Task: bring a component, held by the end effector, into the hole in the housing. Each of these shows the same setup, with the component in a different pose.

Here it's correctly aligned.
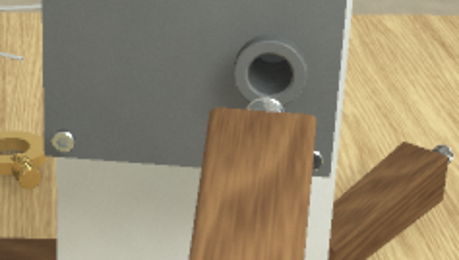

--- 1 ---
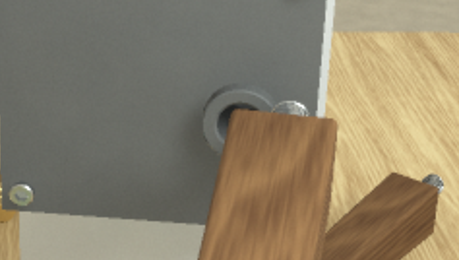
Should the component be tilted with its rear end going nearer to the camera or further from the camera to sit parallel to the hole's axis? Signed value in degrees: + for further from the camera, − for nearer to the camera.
0
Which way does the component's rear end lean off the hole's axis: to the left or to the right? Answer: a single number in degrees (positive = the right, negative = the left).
-3

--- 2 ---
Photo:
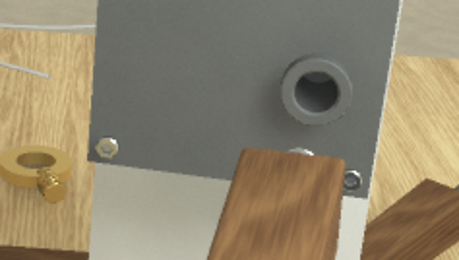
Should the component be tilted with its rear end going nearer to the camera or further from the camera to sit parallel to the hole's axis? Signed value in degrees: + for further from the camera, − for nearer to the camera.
5
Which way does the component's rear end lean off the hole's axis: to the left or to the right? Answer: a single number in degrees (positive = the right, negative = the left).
-3
